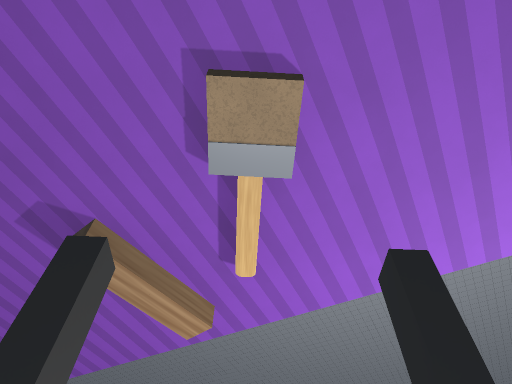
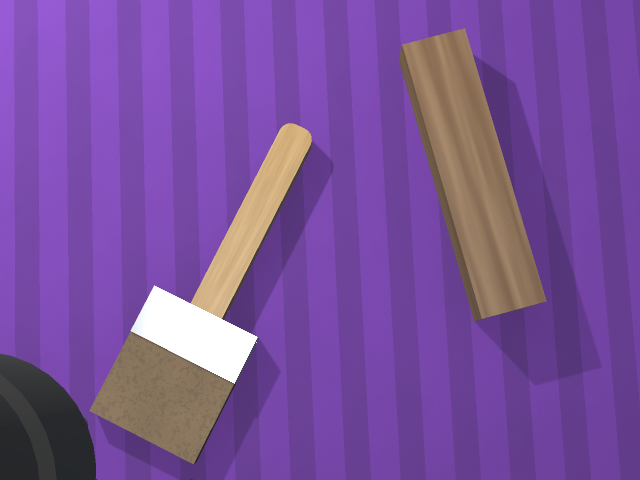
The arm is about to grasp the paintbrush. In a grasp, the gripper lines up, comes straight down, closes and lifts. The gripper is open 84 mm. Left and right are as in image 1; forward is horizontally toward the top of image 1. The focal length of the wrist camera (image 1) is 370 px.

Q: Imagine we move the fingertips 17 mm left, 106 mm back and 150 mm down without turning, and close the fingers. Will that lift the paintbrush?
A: Yes.

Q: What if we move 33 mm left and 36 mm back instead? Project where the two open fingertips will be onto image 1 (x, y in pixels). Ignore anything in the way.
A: (45, 319) and (274, 328)

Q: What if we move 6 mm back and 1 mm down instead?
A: (117, 261) and (378, 272)

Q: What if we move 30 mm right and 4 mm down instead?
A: (209, 243) and (472, 254)

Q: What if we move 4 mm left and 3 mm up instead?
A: (95, 258) and (372, 270)
